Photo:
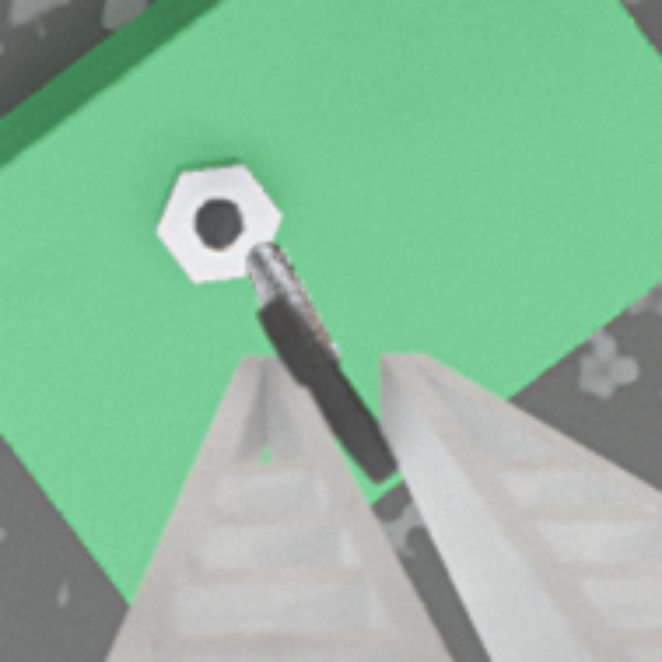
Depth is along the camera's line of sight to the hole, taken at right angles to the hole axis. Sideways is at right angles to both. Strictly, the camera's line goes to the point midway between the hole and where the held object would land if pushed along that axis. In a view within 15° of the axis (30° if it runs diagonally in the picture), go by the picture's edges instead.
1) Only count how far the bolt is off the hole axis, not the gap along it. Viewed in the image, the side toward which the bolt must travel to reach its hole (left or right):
Left
